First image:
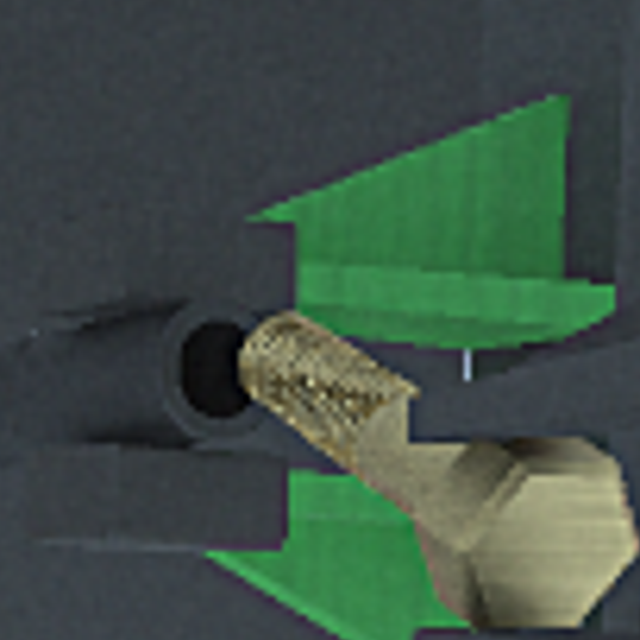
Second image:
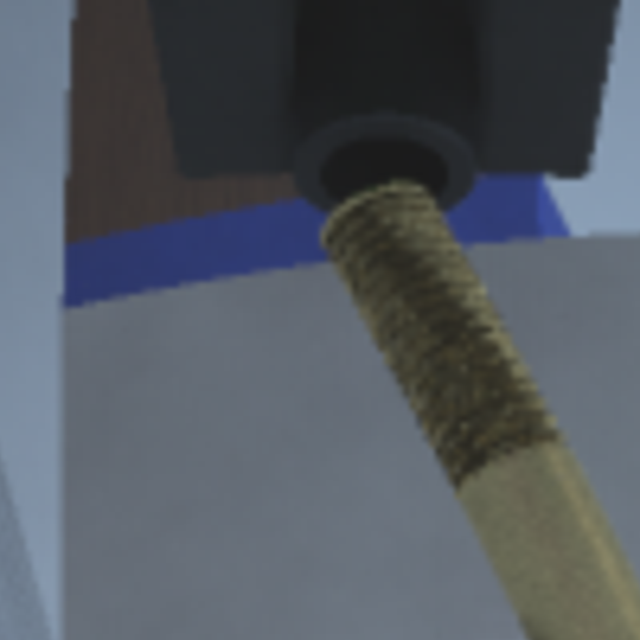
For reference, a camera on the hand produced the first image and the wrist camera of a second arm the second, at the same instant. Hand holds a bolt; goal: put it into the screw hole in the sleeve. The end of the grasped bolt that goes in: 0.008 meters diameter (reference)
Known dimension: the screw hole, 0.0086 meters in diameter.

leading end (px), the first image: (281, 357)
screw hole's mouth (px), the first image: (220, 369)
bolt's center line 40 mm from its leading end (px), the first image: (533, 538)
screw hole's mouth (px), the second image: (384, 176)
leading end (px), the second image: (373, 216)
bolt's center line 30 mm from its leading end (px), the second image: (575, 594)
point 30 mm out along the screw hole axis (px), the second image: (386, 539)
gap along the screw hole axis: 6 mm
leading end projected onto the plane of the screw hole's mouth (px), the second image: (373, 155)
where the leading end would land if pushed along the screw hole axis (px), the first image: (242, 363)
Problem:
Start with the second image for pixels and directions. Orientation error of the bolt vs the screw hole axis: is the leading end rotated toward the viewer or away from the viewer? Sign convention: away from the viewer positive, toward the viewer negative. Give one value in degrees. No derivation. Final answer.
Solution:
-6.8
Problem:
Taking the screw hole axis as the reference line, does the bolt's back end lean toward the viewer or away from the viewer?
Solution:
away
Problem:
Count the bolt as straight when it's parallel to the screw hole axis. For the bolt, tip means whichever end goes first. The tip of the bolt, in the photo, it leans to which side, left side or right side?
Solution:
left
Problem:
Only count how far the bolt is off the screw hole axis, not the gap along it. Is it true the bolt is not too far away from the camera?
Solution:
Yes
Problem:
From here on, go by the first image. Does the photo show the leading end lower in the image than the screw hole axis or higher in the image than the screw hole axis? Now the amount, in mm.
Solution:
0 mm
